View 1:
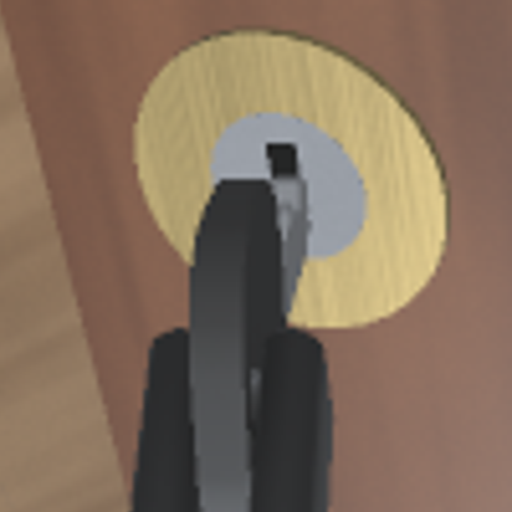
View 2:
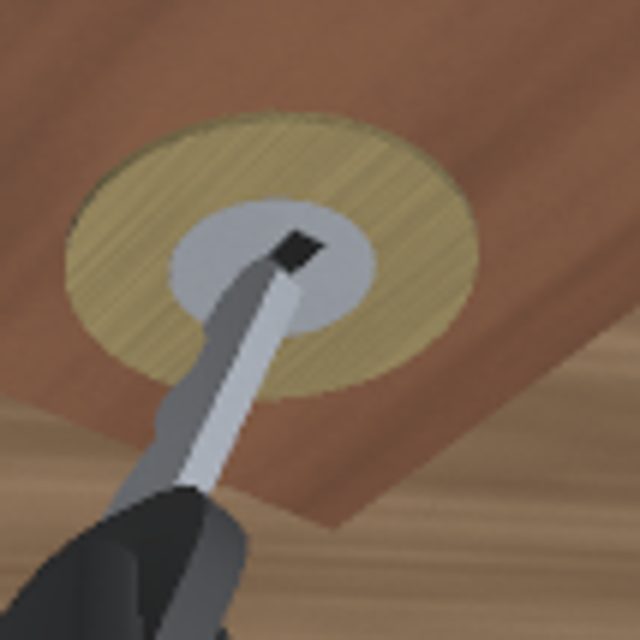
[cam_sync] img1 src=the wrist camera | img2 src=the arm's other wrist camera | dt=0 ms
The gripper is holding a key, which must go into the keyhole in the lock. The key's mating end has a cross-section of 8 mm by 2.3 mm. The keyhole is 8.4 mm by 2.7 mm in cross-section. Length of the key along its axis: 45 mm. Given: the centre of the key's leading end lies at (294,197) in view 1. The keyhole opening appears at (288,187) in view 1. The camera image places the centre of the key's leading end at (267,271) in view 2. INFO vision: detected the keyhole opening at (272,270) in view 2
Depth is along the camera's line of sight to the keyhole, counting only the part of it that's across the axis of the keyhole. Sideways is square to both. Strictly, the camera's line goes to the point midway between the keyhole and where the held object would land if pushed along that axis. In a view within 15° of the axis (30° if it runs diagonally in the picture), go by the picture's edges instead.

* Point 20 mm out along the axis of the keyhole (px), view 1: (184,319)
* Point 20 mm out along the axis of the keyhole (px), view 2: (290,507)
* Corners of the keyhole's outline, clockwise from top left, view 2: (218,296), (295,228), (327,244), (250,311)
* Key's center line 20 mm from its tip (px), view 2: (163,488)
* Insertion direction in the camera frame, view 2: [-0.01, -0.87, 0.50]
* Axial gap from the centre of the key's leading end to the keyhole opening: 0.8 mm
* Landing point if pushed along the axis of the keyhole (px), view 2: (266,263)
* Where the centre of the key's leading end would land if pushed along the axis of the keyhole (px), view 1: (297,192)
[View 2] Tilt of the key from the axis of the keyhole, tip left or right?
Right
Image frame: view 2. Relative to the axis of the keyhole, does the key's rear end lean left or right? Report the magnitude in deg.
Left, 22 deg
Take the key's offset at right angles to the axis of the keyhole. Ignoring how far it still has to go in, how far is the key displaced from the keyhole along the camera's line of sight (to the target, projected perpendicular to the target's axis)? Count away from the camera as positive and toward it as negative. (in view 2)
-0.8 mm
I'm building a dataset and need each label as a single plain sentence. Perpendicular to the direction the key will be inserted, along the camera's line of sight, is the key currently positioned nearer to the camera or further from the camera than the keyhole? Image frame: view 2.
It is positioned nearer to the camera.
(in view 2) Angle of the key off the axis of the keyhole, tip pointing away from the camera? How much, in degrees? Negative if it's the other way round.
+4
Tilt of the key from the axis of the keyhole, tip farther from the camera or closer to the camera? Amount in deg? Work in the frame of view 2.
Farther, 4 deg
